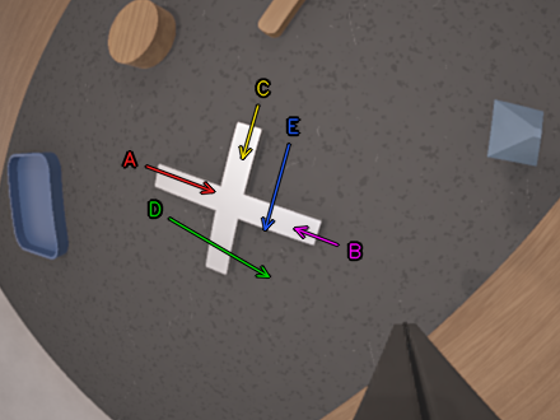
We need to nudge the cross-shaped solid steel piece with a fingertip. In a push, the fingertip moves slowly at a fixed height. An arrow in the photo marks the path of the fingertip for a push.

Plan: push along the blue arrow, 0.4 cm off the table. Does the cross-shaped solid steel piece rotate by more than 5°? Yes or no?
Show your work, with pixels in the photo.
The push goes from [289, 144] to [265, 229].
In the photo, it goes mostly down.
The center of mass is at [232, 201].
The push's line passes right of the center of mass.
Pushing down, right of the center of mass, turns it clockwise.
Answer: Yes
